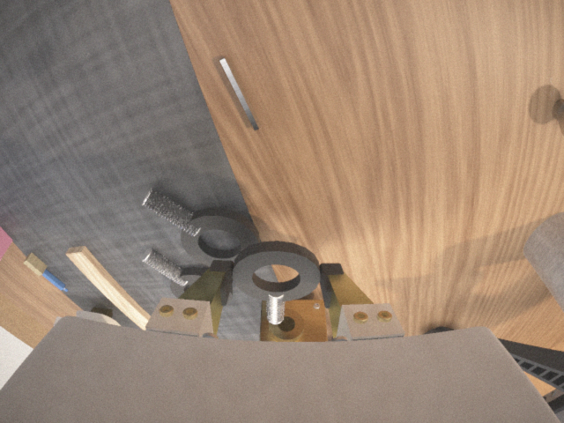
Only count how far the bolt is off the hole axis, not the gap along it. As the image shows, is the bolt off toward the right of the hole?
No
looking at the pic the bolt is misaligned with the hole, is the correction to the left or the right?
to the right
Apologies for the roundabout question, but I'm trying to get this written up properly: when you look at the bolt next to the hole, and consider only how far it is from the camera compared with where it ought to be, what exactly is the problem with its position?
It's too far from the camera
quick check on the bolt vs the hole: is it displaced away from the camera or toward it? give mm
away from the camera, 2.1 mm
